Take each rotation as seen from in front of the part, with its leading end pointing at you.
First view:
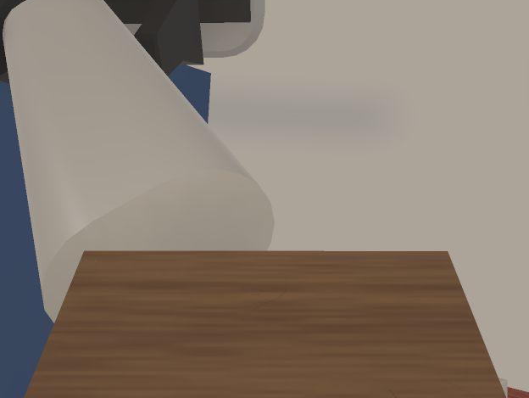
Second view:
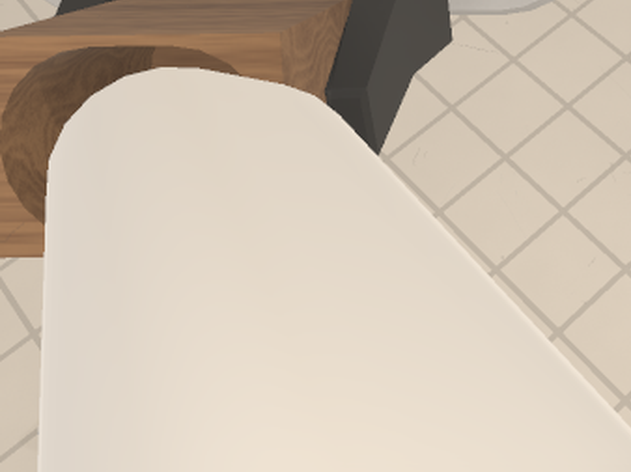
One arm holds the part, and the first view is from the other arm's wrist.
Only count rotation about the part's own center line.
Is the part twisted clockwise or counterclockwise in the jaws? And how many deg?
17.5° counterclockwise
